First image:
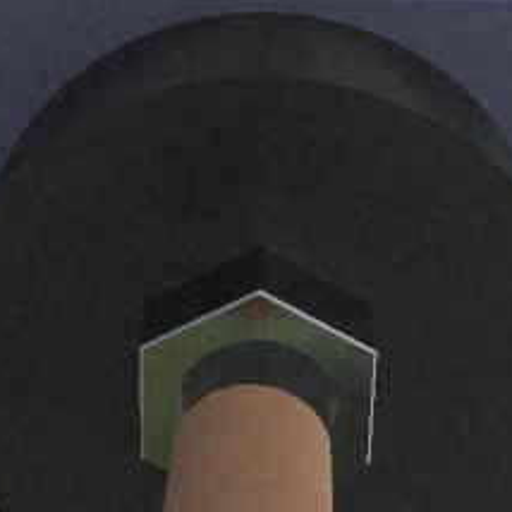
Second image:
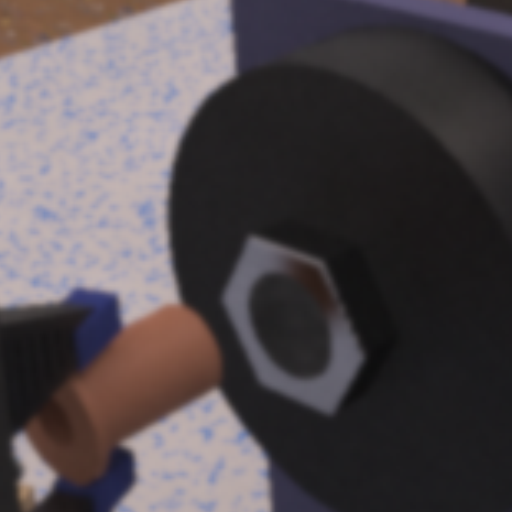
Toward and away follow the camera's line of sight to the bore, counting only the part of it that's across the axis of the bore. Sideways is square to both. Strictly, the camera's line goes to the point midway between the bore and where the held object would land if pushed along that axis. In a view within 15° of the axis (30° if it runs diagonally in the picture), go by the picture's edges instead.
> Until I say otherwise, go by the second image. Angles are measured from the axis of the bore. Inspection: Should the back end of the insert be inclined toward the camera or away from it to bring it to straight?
The back end should be inclined 1.9° toward the camera.

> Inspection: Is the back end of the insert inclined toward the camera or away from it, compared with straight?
The back end is inclined 1.9° away from the camera.

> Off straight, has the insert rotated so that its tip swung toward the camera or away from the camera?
Toward the camera

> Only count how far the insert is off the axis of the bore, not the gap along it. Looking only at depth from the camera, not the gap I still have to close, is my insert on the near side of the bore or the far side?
It's on the far side.

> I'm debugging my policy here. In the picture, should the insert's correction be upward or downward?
Downward

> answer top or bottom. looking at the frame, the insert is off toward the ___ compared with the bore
top

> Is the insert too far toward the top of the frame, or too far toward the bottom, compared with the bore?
Too far toward the top
